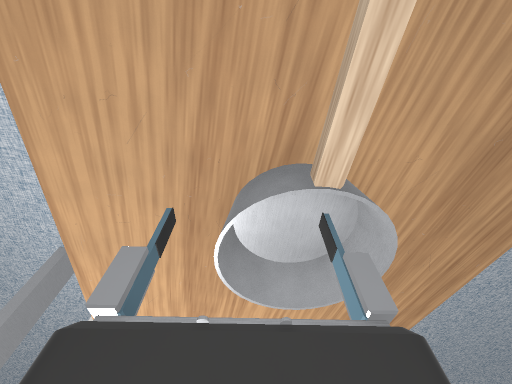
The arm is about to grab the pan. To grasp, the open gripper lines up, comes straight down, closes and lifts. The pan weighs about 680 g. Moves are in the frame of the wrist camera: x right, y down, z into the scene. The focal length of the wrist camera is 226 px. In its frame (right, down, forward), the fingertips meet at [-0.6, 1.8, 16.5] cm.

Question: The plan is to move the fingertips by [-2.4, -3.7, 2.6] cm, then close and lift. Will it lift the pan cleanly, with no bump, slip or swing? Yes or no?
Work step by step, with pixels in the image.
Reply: Open fingertips: [157, 167] and [283, 172]
Their height above the table: 2.4 cm
Way in: a finger hits the pan at [288, 195].
Answer: No

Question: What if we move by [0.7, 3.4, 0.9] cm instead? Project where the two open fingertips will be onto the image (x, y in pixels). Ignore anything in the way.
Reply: [188, 257] and [325, 261]

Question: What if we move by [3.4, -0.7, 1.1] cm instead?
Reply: [223, 203] and [359, 208]
